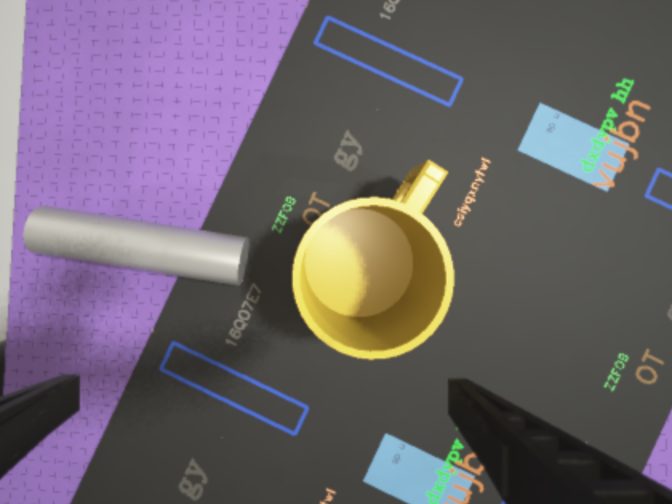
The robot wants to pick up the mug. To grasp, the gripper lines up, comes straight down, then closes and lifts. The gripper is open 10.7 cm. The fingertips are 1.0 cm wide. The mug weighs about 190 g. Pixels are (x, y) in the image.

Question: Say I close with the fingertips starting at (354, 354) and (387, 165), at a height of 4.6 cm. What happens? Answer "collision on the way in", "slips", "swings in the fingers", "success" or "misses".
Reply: success
